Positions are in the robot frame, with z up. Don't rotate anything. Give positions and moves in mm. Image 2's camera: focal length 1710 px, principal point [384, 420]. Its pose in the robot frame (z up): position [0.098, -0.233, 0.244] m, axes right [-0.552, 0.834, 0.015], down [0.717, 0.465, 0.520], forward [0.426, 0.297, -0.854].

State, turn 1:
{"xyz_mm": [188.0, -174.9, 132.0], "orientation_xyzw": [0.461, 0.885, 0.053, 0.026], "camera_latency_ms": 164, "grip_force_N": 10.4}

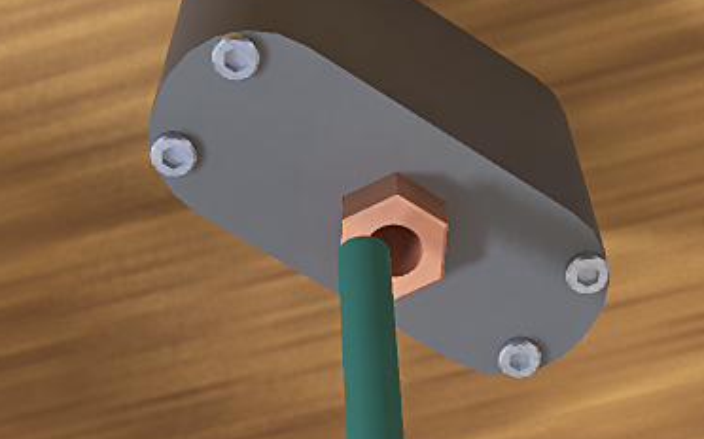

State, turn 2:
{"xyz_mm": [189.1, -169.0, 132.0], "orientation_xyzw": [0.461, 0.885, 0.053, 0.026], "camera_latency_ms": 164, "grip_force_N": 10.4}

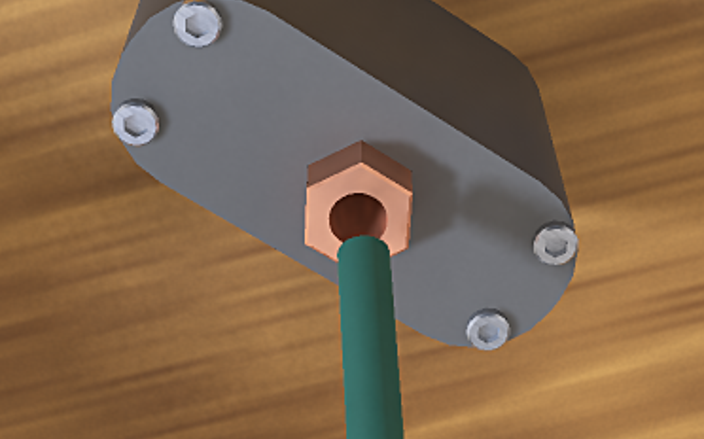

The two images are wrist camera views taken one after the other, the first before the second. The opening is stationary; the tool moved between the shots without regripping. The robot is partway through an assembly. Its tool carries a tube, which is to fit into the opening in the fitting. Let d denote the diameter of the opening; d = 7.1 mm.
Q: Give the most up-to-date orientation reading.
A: [0.461, 0.885, 0.053, 0.026]
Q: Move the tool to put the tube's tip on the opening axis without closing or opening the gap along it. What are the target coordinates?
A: [189.5, -169.5, 132.0]
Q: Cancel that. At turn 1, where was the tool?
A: [188.0, -174.9, 132.0]
